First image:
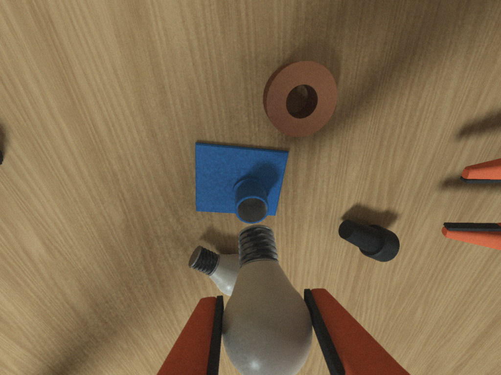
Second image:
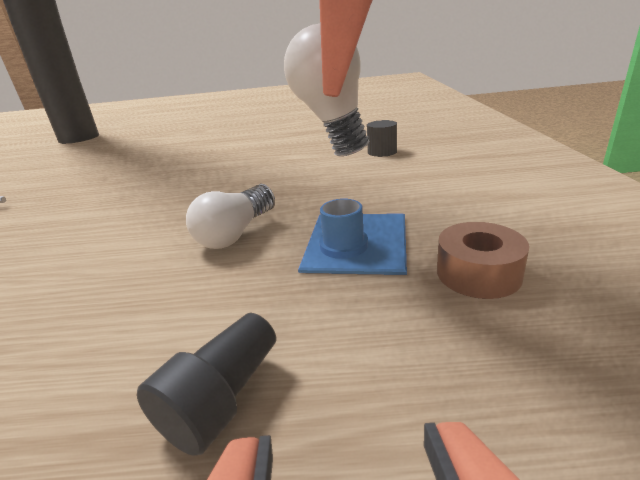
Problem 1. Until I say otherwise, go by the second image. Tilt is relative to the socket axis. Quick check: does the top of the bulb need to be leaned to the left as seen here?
No.

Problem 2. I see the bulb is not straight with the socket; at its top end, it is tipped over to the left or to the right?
It is tipped to the left.

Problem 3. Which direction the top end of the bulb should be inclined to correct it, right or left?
It should be inclined to the right.

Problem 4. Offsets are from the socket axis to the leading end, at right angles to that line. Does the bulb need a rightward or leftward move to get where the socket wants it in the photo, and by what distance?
Leftward, 7.0 mm

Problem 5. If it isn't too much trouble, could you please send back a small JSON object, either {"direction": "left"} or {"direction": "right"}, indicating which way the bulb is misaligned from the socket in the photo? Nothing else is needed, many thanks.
{"direction": "right"}

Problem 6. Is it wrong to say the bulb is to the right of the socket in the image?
No

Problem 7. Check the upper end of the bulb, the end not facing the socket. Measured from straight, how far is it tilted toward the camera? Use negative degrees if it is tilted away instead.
2°

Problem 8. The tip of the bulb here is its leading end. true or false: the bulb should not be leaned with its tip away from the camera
true

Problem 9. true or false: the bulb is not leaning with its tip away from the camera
false
